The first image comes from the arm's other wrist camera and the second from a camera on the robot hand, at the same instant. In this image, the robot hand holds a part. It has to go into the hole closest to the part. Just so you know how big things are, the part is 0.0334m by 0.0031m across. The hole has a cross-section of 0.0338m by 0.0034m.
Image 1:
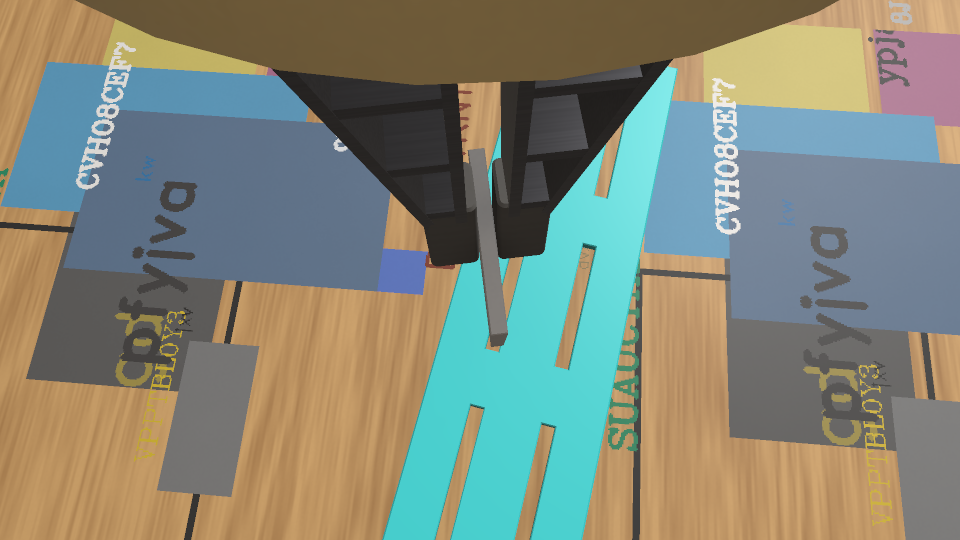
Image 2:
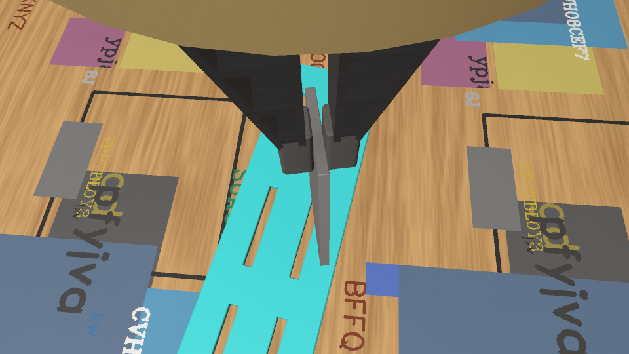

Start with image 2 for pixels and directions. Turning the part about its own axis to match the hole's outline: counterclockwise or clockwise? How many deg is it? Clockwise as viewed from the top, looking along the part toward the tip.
Clockwise, 22°
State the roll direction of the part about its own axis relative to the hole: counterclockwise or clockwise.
Counterclockwise
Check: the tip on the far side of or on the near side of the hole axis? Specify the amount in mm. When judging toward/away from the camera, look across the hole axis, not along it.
Far side, 0.3 mm
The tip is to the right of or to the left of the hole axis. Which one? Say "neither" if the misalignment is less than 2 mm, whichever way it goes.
Right
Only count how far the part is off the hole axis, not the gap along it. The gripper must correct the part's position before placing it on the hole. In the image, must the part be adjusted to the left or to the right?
To the left
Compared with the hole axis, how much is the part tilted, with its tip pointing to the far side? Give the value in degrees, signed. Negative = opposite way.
-10
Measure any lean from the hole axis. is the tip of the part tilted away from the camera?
no
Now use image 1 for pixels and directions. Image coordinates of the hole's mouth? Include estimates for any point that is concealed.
[508, 288]
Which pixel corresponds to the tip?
[488, 278]
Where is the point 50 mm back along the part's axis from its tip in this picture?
[487, 240]
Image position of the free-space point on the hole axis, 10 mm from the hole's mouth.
[508, 276]
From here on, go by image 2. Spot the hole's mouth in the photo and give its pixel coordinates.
[306, 235]
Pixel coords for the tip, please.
[319, 224]
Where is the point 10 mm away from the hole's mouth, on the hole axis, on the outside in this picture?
[305, 225]
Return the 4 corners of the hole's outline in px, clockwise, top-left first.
[313, 195], [321, 197], [298, 279], [289, 276]
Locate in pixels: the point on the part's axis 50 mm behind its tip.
[316, 128]
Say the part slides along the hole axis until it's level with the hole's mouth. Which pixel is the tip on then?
[319, 233]
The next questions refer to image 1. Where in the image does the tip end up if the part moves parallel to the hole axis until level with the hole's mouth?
[488, 290]
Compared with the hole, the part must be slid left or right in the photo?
Right
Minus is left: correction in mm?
5.0 mm
